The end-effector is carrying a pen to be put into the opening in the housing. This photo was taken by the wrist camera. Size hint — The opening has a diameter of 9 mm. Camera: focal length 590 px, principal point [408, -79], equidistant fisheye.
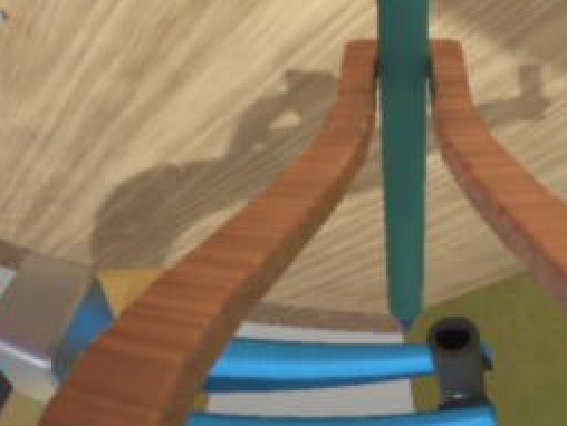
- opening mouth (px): [452, 336]
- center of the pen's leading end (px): [405, 330]
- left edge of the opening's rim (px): [435, 340]
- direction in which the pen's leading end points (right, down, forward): [0.00, 0.95, 0.32]
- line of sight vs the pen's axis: 32°
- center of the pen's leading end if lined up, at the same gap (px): [448, 313]

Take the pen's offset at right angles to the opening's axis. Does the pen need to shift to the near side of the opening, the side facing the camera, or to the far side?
far

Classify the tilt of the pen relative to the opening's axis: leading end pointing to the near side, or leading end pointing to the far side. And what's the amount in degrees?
far side, 1°

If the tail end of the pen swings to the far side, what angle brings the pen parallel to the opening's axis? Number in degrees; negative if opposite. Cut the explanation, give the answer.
1

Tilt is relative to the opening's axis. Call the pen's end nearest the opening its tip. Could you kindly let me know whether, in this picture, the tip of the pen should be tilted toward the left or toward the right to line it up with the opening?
The tip should be tilted toward the right.

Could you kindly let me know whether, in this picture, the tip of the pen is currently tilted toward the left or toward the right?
The tip is tilted toward the left.

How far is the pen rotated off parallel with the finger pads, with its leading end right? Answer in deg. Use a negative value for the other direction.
0
